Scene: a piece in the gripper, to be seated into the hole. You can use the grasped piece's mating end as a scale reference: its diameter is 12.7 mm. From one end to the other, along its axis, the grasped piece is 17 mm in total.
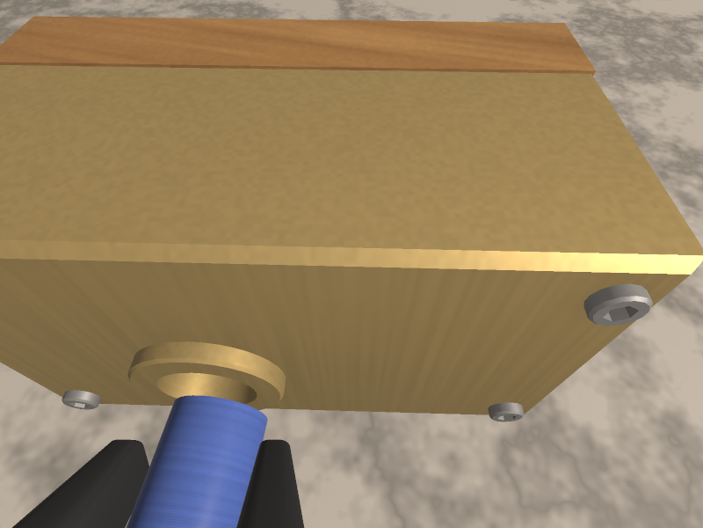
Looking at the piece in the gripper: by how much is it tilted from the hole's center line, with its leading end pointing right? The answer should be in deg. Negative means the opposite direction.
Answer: 4.7
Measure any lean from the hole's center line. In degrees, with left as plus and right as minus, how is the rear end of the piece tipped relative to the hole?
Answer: +4.7°
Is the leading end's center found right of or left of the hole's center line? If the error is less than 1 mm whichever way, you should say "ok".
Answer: right
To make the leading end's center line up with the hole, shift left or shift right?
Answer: left
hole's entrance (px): [208, 391]
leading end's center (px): [221, 412]
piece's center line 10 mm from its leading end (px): [196, 495]
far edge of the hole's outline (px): [205, 404]
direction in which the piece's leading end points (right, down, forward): [0.11, -0.79, 0.61]
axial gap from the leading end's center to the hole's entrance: 2.6 mm
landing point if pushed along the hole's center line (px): [225, 393]
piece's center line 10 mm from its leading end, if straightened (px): [203, 496]
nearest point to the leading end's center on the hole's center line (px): [203, 410]
